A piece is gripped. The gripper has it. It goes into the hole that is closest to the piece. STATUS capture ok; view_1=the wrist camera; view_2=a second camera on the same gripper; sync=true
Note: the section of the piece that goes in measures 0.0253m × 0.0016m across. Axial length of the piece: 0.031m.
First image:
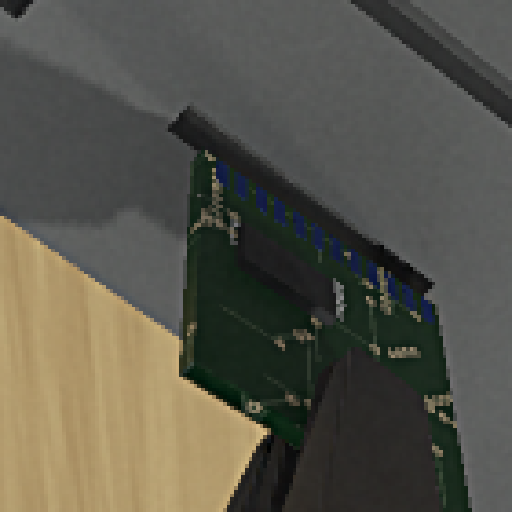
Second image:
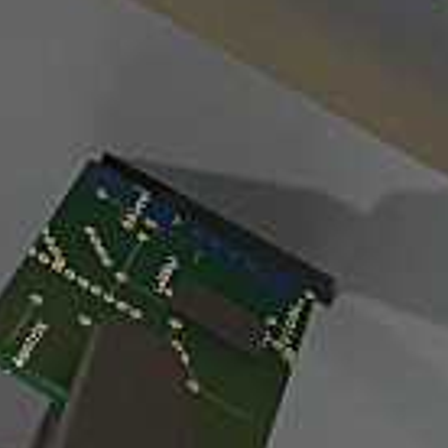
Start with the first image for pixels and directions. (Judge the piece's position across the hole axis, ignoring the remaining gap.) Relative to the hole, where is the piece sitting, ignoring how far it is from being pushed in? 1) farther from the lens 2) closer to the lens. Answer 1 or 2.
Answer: 1
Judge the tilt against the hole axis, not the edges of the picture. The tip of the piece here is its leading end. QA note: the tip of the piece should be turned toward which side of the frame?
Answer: Right
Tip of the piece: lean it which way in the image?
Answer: Right
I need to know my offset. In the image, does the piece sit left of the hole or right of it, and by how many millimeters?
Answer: Right of it, 1.4 mm
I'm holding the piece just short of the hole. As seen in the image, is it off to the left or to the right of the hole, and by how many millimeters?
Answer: To the right, 1.4 mm
